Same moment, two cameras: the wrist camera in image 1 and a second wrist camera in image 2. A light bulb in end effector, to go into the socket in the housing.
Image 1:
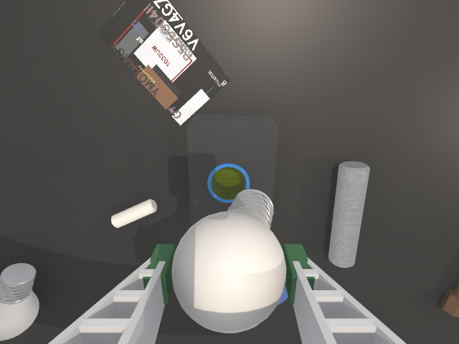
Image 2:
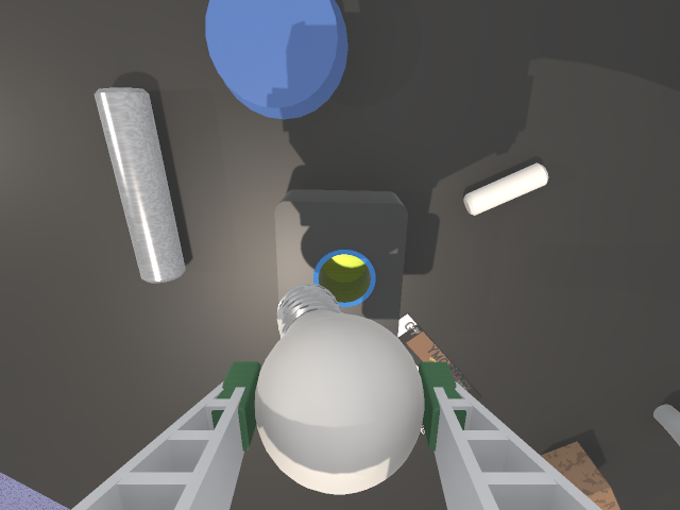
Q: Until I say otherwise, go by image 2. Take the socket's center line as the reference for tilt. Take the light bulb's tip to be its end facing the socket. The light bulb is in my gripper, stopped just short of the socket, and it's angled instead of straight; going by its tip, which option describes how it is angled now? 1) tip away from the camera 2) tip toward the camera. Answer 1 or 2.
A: 1
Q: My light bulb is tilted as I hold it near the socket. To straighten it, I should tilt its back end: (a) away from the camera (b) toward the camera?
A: a
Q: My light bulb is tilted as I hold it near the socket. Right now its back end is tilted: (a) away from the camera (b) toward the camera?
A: b
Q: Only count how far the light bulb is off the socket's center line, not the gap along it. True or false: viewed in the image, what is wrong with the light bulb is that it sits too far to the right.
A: False
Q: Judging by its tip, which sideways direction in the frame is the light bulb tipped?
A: Left
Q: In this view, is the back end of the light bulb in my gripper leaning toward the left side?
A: No
